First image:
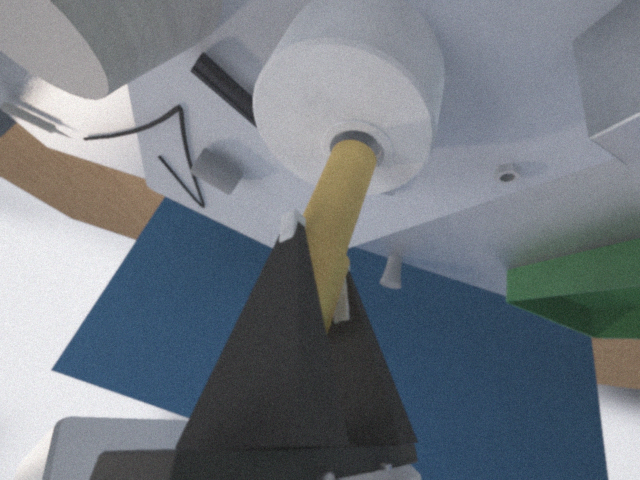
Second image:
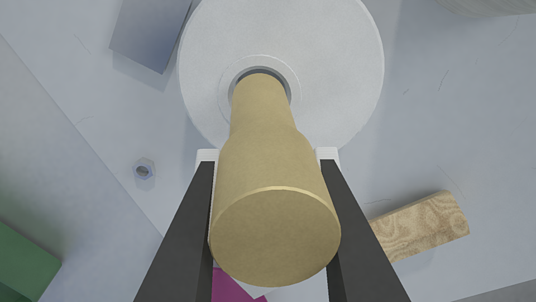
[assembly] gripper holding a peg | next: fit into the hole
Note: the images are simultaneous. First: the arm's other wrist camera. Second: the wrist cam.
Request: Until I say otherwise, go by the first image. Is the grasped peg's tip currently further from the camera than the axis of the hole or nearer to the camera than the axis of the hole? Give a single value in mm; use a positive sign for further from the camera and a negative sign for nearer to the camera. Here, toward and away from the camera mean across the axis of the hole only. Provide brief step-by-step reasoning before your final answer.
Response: The first image: tip at [353, 159], hole at [356, 152]
The second image: tip at [259, 99], hole at [259, 97]
Let g be the gap along the axis, d the offset away from the first image's camera, and s the offset to the right in the first image
s ≈ -0.4 mm
In the first image it looks 3.6 mm out along the axis: 0.73 g + 0.69 d = 3.6
In the second image it looks 1.2 mm out along the axis: 0.34 g - 0.53 d + 0.77 s = 1.2
Solving: g = 4.7 mm, d = 0.2 mm
=> 0.2
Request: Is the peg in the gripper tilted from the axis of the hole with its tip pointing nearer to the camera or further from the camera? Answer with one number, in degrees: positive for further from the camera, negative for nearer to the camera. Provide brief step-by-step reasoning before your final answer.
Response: If it were straight, the peg would be seen about 48° from end-on
It's seen about 45° from end-on
Its tail end leans 48 - 45 = 3° nearer to the camera, so its tip points further from the camera
=> 3
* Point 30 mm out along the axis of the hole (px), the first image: [342, 195]
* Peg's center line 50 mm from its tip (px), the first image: [324, 233]
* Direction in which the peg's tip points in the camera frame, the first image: [0.33, -0.83, 0.44]
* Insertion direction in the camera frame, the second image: [0.01, -0.48, 0.87]
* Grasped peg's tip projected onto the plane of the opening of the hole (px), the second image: [259, 96]
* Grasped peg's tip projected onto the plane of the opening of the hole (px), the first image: [355, 152]
